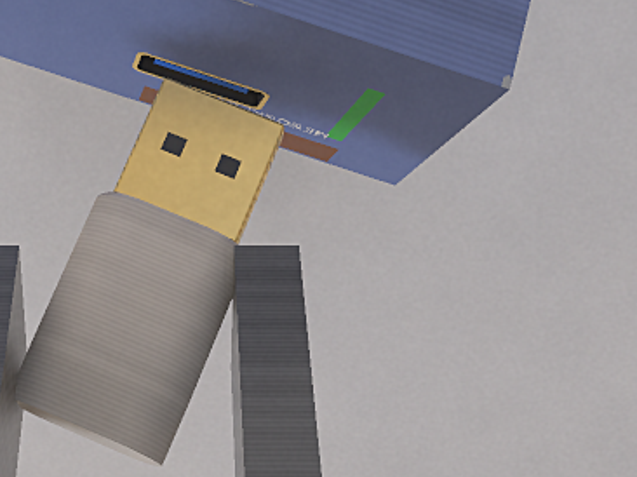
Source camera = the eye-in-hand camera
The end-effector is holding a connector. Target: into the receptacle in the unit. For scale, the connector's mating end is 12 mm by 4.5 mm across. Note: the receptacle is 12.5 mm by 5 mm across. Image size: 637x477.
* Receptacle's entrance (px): (200, 81)
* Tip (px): (224, 107)
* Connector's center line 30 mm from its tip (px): (93, 411)
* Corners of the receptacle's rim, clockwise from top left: (142, 53), (266, 93), (256, 108), (136, 68)
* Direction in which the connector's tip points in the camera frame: [0.39, -0.87, 0.31]
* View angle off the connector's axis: 73°
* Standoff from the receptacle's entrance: 3.9 mm
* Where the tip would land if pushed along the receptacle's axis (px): (235, 69)
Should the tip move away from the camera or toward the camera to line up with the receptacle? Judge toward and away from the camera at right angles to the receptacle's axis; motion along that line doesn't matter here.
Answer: Away
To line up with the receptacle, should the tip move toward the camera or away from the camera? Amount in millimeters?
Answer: Away, 6.3 mm
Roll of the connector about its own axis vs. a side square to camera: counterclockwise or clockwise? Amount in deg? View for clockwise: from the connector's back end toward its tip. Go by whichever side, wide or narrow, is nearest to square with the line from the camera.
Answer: Counterclockwise, 5°
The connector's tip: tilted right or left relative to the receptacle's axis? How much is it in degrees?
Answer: Right, 6°
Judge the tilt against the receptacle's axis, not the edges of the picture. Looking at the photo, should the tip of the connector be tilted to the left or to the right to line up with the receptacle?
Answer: To the left.
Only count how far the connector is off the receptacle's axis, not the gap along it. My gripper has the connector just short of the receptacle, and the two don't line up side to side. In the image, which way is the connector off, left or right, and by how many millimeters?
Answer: Right, 2.9 mm
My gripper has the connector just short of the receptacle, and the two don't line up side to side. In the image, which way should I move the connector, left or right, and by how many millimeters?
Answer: Left, 2.9 mm
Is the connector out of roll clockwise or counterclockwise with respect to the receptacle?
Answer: Counterclockwise
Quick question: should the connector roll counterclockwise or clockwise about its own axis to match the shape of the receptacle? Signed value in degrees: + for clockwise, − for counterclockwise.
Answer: 8
